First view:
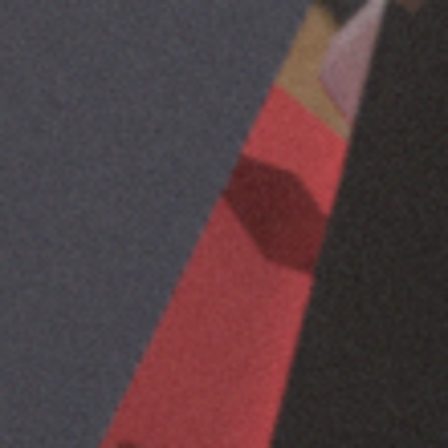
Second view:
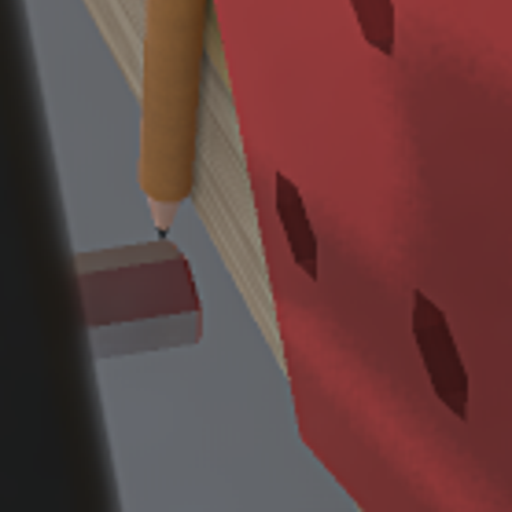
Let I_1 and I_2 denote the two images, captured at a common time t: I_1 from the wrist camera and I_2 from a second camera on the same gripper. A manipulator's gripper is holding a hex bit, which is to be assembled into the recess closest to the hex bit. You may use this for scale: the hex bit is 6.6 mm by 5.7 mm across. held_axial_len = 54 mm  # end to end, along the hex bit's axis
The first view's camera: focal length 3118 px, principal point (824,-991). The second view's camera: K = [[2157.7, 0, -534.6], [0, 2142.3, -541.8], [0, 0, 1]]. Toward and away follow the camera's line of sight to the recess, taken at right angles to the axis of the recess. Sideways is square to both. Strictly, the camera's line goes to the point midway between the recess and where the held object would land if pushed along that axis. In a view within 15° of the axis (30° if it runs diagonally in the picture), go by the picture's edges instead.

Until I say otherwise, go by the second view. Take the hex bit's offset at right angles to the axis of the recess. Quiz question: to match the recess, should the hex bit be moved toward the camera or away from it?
Away from it
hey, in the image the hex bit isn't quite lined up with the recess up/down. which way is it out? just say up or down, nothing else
down
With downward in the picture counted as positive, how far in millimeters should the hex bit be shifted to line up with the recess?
-2.7 mm
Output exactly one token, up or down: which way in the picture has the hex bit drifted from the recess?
down
